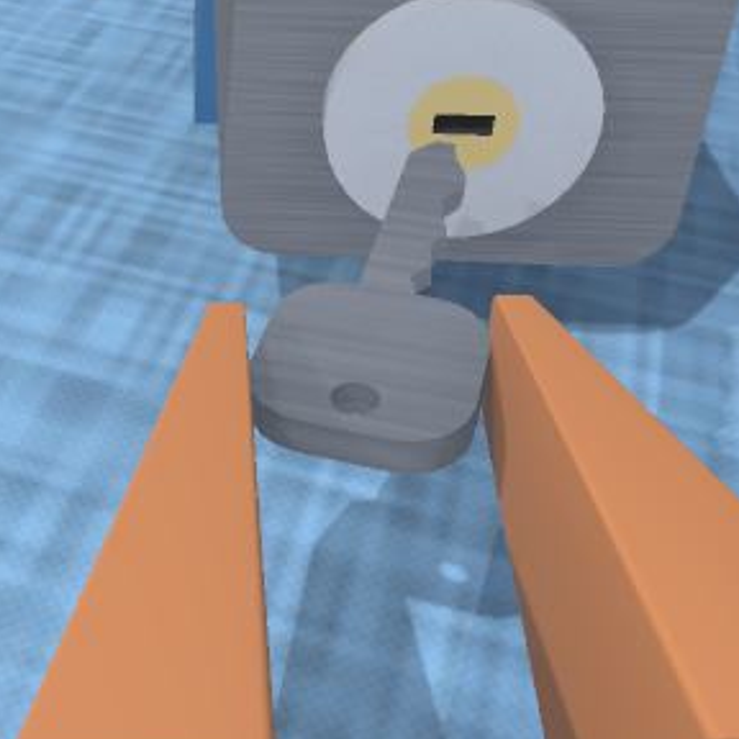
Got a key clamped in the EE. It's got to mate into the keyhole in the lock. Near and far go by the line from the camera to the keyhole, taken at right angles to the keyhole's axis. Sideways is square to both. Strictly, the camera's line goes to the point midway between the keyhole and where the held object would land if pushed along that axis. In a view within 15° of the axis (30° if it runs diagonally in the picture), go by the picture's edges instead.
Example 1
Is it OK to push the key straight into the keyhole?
Not yet. Swing the key's back end 17 deg right and 7 deg to the far side, pivoting on its tip. Roll it 5 deg clockwise, as seen from its back end. Shift the key 2.8 mm right and 2.1 mm to the far side. Then slide it straight in.
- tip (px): (445, 152)
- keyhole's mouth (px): (463, 124)
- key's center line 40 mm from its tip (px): (362, 391)
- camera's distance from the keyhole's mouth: 15.7 cm
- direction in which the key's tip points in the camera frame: [0.33, -0.47, 0.82]
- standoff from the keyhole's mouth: 7.3 mm
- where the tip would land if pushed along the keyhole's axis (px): (434, 116)
